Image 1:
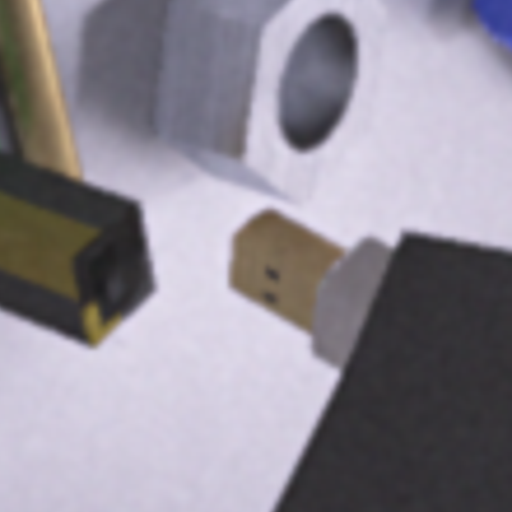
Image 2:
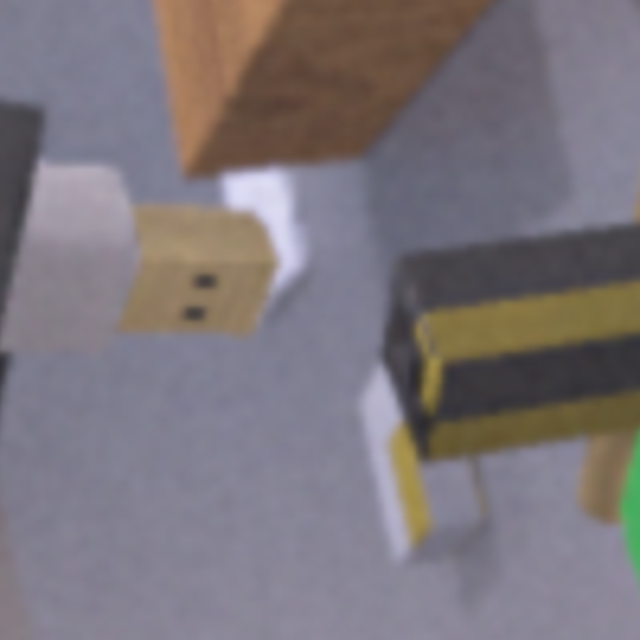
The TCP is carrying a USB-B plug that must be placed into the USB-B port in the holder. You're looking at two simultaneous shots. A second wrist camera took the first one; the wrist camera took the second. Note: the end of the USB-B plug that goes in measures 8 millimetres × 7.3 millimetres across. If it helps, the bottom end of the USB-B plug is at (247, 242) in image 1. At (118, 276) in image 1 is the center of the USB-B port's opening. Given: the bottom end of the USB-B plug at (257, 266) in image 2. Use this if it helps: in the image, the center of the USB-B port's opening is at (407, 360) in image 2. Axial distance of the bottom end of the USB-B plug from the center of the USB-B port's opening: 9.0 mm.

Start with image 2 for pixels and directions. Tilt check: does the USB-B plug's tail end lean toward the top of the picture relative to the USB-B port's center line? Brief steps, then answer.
Leading end at (257, 266)
10 mm back along its center line: (137, 262)
If it were straight, that would be at (133, 283)
The difference has a component of 19.2 px toward the top of the picture
At about 12.87 px/mm, that's 19.2 / 12.87 = 1.5 mm
Its tail end leans asin(1.5 / 10) = 9° that way, so its leading end points toward the bottom of the picture
Final answer: yes
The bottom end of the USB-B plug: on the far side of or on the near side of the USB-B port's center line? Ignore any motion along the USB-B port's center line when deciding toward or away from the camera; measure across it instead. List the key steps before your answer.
Image 2: leading end at (257, 266), USB-B port at (407, 360)
Image 1: leading end at (247, 242), USB-B port at (118, 276)
Let g be the gap along the axis, d the offset away from image 2's camera, and s the offset downward in image 2
s ≈ -8.9 mm
In image 2 it looks 10.5 mm out along the axis: 0.97 g + 0.25 d + 0.01 s = 10.5
In image 1 it looks -8.3 mm across the axis (down is positive): -0.99 d + 0.12 s = -8.3
Solving: g = 9.0 mm, d = 7.3 mm
Final answer: far side
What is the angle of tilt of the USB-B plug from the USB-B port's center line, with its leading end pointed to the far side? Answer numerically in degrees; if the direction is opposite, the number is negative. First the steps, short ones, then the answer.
If it were straight, the USB-B plug would be seen about 79° from end-on
It's seen about 69° from end-on
Its tail end leans 79 - 69 = 10° to the near side, so its leading end points to the far side
Final answer: 10
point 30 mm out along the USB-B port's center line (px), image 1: (350, 363)
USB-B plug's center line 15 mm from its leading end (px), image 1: (362, 307)
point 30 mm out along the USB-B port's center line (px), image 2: (18, 416)
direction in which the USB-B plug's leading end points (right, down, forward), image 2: [0.90, 0.05, 0.43]
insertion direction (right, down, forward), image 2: [0.95, -0.11, 0.29]
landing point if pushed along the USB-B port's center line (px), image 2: (367, 251)
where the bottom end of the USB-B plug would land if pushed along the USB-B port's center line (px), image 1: (183, 219)
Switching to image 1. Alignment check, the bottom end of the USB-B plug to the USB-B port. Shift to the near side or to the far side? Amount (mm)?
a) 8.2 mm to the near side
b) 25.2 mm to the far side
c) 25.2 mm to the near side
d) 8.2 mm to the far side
a
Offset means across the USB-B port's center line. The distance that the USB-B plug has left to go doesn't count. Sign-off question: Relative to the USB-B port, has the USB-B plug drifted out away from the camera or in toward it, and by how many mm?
Out away from the camera, 8.2 mm
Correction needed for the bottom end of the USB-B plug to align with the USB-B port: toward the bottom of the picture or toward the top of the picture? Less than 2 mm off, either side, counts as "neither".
down
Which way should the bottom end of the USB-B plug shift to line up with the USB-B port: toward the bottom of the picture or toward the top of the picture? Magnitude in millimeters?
down, 8.1 mm
